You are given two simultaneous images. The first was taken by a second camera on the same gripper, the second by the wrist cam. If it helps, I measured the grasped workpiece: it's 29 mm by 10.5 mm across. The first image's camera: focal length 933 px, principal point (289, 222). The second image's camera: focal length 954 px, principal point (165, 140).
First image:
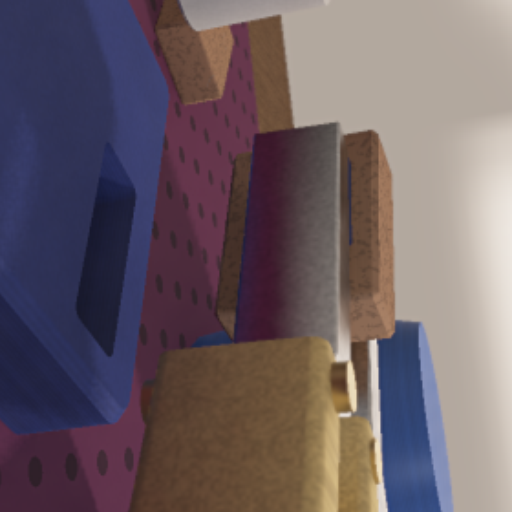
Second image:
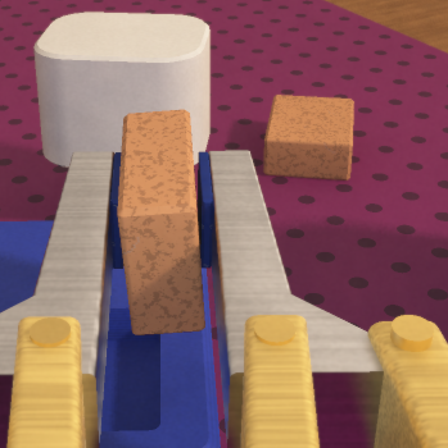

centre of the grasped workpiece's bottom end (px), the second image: (167, 275)
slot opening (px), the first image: (109, 245)
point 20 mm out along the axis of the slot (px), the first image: (248, 222)
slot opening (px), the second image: (123, 364)
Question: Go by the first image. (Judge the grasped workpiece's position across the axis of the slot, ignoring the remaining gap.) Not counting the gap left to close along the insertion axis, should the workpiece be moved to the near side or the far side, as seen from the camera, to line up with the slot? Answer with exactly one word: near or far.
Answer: near
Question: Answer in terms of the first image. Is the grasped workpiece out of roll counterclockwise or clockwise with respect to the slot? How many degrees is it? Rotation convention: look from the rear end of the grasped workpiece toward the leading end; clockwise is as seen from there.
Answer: 0°
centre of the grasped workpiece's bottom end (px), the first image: (235, 251)
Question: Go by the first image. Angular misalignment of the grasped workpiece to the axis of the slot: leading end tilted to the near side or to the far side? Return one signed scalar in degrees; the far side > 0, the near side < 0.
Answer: 4
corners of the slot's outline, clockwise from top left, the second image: (92, 308), (160, 307), (160, 430), (79, 431)
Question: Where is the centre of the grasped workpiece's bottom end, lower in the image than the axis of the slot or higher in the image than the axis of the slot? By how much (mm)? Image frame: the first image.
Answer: lower, 4 mm
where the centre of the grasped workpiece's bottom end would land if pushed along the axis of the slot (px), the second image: (170, 356)
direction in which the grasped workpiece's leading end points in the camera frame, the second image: [0.08, 0.87, 0.49]
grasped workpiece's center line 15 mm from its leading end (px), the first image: (337, 235)
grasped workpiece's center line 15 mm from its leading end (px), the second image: (160, 194)
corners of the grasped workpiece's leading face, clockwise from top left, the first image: (233, 159), (253, 197), (238, 350), (214, 314)
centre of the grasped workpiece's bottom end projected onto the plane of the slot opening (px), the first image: (130, 267)
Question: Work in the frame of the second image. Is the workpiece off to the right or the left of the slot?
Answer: It's off to the right.
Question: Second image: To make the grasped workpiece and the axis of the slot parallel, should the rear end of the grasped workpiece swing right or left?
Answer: right
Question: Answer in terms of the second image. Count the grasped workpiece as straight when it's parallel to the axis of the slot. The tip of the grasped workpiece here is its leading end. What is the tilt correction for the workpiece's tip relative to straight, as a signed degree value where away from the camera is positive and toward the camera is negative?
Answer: -3°
